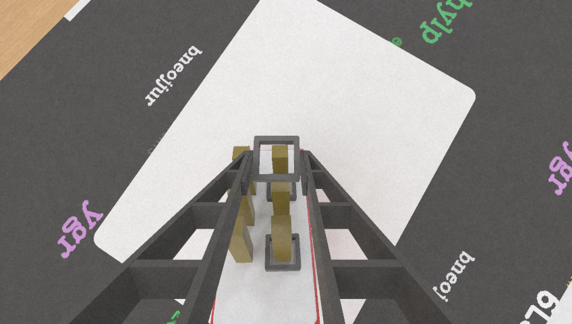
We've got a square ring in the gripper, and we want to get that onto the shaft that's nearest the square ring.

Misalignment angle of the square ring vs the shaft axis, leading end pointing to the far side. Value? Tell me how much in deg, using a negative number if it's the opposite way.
+19
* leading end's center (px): [276, 160]
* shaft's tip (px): [280, 183]
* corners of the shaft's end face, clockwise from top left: [271, 176], [289, 176], [289, 191], [271, 192]
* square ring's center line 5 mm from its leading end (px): [276, 157]
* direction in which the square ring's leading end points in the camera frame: [0.00, 0.33, 0.94]
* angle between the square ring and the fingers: 45 deg
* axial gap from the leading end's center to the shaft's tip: 27.3 mm
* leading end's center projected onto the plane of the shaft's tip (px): [278, 185]
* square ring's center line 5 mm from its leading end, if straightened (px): [276, 155]
